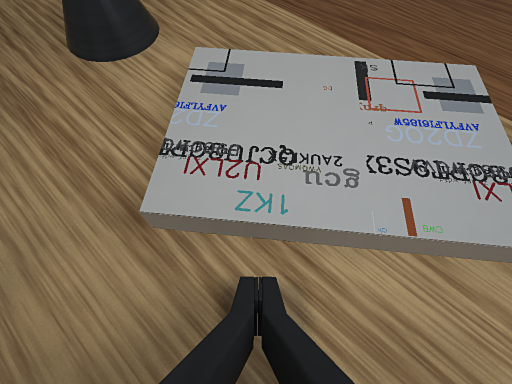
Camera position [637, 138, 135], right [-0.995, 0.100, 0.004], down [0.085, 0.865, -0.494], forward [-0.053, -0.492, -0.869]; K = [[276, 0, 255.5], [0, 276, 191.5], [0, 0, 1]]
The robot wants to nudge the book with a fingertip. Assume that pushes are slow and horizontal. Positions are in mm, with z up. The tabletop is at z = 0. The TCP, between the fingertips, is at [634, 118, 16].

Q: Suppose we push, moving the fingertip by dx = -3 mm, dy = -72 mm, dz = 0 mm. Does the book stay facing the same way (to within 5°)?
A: No.

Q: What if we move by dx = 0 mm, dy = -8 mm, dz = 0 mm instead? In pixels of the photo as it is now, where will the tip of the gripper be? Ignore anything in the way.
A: [255, 273]

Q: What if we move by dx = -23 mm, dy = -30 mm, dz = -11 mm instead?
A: [297, 229]
